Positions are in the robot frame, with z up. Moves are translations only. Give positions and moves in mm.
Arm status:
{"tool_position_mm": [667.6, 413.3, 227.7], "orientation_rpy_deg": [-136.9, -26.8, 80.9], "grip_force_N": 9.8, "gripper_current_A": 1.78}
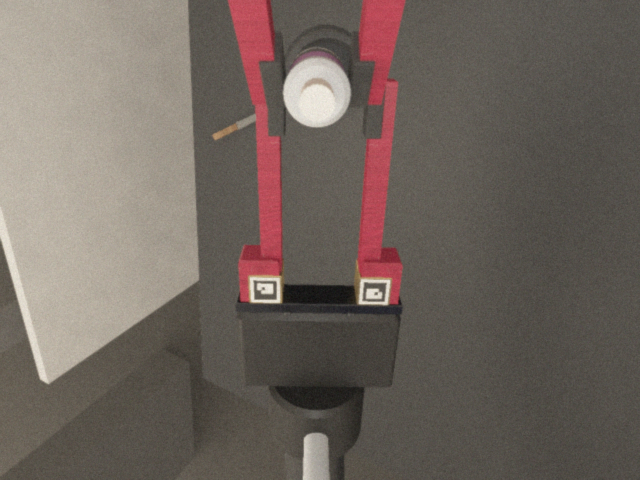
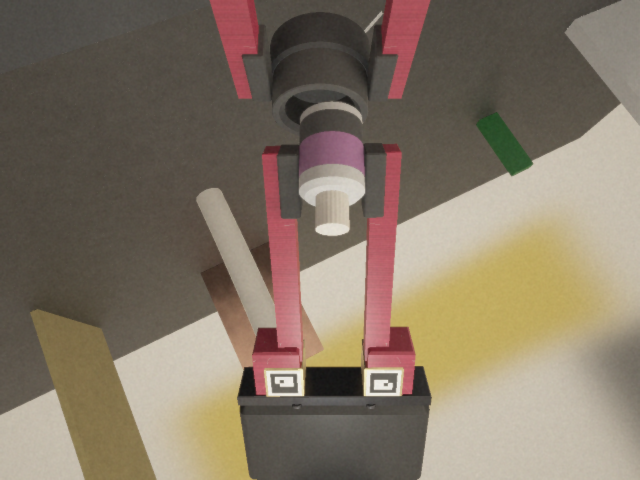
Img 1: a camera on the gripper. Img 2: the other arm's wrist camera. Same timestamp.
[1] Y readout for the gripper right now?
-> 413.3 mm
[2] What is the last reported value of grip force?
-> 9.8 N
